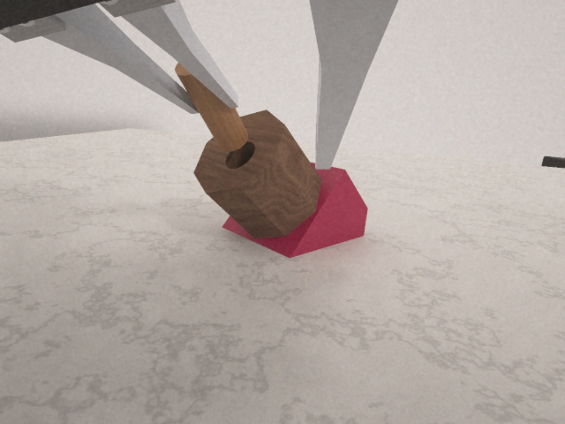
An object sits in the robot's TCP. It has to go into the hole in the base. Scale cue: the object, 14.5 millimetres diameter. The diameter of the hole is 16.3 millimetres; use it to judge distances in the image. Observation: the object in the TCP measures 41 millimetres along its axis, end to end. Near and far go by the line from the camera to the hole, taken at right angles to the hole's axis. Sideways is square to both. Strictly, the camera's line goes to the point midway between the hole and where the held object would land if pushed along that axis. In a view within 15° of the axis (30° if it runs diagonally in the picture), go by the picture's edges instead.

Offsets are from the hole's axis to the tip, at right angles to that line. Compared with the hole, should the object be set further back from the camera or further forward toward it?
Further forward

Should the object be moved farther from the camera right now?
No

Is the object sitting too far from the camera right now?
Yes

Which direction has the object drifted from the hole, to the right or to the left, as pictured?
It has drifted to the right.

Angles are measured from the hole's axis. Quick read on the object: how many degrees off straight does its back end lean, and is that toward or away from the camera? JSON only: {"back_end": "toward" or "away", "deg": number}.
{"back_end": "toward", "deg": 8.0}

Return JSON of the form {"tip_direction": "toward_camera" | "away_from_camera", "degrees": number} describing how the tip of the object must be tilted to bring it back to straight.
{"tip_direction": "toward_camera", "degrees": 8.0}

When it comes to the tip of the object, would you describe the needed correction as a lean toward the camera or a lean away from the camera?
Toward

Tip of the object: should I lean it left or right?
Right.

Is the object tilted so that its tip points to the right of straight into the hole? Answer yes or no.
no
